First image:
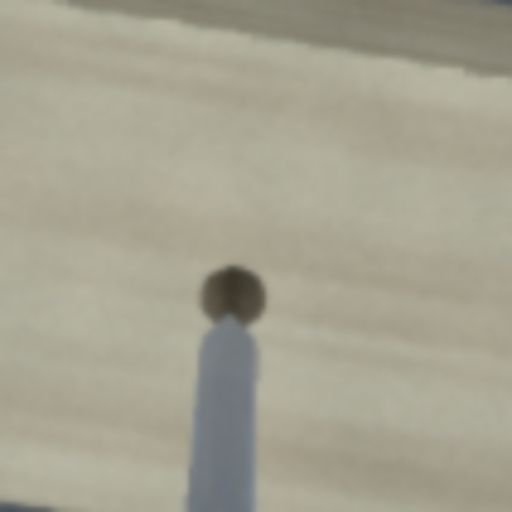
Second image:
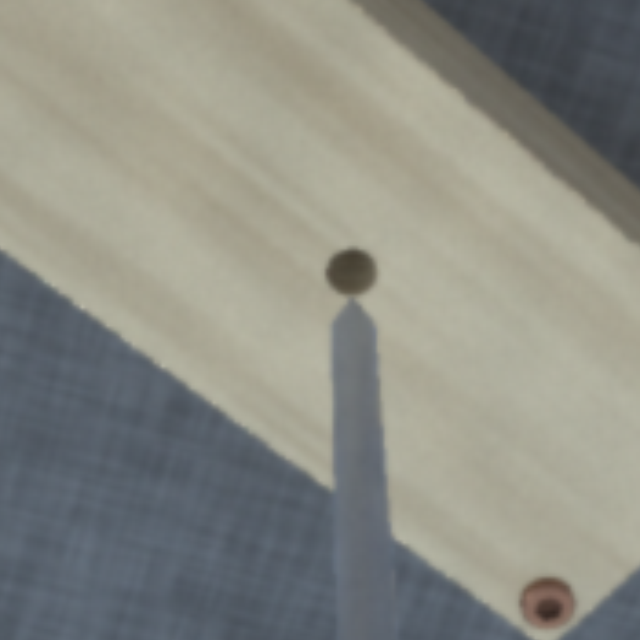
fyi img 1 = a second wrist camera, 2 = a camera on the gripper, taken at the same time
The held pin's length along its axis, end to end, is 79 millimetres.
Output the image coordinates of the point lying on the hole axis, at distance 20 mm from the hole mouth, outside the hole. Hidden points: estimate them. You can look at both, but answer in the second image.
(355, 356)
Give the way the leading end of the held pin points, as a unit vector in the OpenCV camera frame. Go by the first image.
[0.05, -0.31, 0.95]
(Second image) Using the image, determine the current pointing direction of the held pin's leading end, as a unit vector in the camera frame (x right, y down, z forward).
[-0.02, -0.43, 0.90]
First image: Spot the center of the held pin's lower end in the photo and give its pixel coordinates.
(230, 318)
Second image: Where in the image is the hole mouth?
(352, 272)
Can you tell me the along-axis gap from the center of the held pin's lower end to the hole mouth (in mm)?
6.0 mm
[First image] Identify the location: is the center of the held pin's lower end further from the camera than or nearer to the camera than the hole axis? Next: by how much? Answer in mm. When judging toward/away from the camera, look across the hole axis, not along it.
nearer, 0.5 mm
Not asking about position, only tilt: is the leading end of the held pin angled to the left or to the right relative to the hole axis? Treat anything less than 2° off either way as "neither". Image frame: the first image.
neither
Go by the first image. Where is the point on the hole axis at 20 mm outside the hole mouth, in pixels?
(229, 391)
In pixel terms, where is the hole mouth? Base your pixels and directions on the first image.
(233, 298)
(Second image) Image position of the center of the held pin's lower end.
(352, 300)
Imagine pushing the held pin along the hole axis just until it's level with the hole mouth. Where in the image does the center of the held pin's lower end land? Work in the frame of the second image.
(350, 277)
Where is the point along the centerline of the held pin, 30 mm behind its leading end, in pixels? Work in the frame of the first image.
(222, 476)
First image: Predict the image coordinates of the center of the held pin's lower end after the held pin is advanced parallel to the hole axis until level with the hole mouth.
(231, 292)
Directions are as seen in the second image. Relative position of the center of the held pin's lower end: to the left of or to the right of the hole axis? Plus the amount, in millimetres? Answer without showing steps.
left, 0.1 mm
